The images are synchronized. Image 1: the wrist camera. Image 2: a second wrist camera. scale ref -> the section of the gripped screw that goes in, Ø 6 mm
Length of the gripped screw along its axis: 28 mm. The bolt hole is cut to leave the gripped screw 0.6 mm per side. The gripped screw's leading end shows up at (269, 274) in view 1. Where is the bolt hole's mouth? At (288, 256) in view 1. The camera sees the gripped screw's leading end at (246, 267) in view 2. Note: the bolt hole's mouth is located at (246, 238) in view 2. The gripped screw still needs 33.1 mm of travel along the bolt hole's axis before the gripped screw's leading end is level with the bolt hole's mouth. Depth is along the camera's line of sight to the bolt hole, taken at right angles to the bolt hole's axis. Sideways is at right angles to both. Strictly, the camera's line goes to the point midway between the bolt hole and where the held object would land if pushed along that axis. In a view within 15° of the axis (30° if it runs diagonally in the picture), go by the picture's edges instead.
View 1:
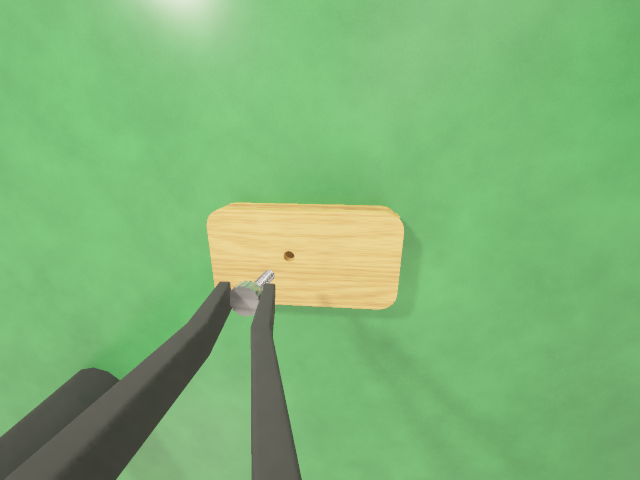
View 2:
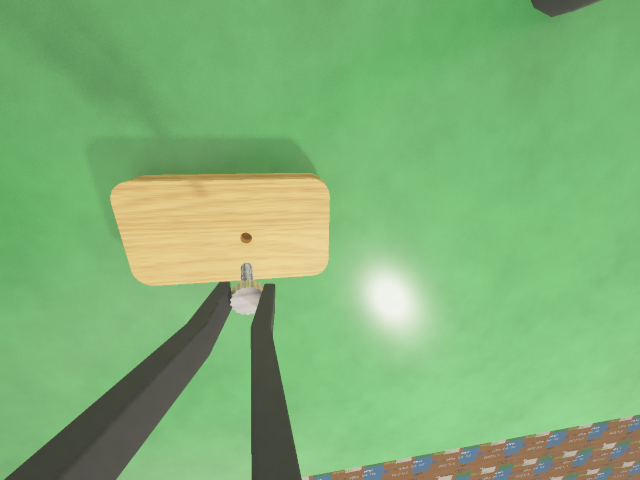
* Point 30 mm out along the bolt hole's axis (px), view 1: (278, 277)
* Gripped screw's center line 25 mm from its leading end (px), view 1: (247, 297)
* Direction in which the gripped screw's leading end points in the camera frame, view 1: [0.21, -0.27, 0.94]
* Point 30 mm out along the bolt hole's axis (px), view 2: (239, 259)
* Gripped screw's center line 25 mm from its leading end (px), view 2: (247, 296)
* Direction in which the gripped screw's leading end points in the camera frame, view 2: [-0.26, -0.41, 0.87]
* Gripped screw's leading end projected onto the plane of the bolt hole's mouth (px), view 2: (252, 242)
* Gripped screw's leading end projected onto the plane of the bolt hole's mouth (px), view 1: (283, 251)

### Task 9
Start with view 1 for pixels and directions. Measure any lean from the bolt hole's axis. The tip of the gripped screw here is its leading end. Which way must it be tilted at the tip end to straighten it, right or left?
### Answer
left

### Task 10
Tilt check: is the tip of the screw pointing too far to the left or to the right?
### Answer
right

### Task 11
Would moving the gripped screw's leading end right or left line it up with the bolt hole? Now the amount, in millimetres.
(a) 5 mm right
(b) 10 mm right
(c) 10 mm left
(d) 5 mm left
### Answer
a

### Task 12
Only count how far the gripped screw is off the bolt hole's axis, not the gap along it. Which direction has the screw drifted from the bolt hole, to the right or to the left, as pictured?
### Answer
It has drifted to the left.

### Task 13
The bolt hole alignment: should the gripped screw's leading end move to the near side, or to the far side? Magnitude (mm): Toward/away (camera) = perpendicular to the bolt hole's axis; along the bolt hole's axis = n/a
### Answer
Far side, 1 mm

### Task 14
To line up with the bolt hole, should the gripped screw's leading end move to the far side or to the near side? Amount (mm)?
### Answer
Far side, 1 mm

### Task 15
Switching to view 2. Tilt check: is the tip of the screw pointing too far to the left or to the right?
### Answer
left

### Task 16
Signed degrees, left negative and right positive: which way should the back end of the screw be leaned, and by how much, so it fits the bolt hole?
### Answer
-8°
